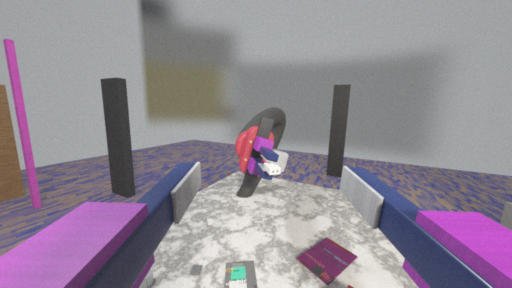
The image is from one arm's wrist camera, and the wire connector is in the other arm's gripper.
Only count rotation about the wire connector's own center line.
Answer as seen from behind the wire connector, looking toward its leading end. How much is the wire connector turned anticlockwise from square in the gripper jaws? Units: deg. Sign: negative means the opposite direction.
-15
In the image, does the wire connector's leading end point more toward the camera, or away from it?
Toward
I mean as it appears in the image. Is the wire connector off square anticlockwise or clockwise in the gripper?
Anticlockwise
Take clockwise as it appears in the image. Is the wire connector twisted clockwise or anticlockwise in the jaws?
Anticlockwise
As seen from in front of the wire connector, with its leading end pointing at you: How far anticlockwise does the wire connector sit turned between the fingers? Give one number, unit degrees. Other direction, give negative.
15
